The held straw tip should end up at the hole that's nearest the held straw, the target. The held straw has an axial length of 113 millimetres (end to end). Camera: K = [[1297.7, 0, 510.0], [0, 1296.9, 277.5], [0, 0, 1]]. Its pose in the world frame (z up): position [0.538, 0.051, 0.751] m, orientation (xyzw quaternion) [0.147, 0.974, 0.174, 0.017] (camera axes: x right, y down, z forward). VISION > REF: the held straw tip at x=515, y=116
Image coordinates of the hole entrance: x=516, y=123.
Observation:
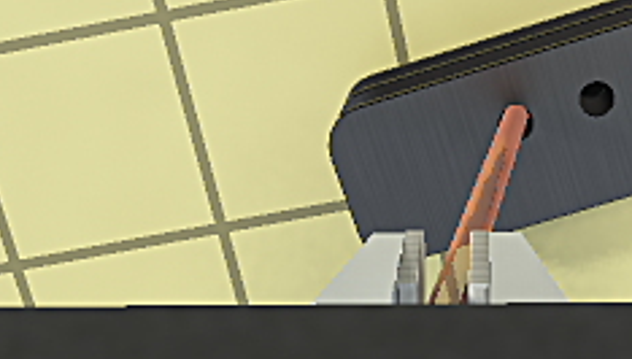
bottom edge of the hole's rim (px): x=516, y=141
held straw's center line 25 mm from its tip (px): x=504, y=147
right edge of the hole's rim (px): x=534, y=123
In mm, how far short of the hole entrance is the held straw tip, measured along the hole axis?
Hard to tell from nearly end-on: probably 0 to 9 mm. A side view would settle it.
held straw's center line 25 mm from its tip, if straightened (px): x=519, y=148
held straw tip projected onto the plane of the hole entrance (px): x=515, y=110
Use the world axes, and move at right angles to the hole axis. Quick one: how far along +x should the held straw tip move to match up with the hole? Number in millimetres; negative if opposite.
0.6
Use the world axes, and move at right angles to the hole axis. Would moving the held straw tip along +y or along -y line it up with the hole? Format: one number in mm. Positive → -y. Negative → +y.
-2.5
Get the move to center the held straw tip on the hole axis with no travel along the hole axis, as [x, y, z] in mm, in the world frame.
[0.6, 2.5, 0.0]
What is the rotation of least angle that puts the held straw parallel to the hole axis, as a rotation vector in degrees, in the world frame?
[-2, -5, 0]
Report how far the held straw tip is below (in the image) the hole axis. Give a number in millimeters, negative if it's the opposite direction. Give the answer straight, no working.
-2.6
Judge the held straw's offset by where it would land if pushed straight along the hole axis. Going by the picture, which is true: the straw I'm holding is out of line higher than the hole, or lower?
higher
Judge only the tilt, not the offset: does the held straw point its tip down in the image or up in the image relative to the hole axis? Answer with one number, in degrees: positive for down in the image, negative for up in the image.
0.7
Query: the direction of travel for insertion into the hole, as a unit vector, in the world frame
[0.00, 0.00, -1.00]
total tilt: 5.8 degrees
